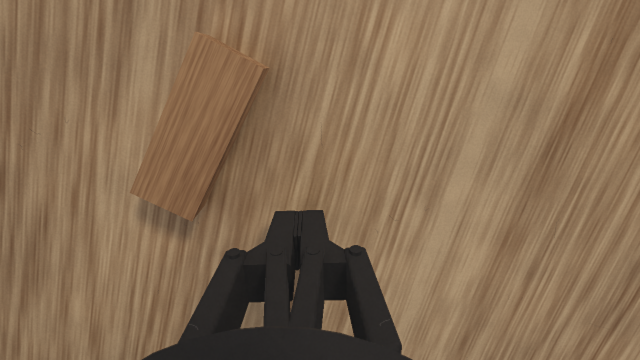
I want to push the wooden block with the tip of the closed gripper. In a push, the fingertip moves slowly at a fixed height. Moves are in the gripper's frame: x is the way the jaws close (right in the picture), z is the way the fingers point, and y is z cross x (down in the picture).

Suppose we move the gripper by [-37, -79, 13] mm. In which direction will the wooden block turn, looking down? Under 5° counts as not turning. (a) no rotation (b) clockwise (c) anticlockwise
c

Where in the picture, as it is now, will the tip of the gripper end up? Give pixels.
[194, 35]

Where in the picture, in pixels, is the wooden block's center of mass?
[200, 129]

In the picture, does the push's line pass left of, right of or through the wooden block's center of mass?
Right of it
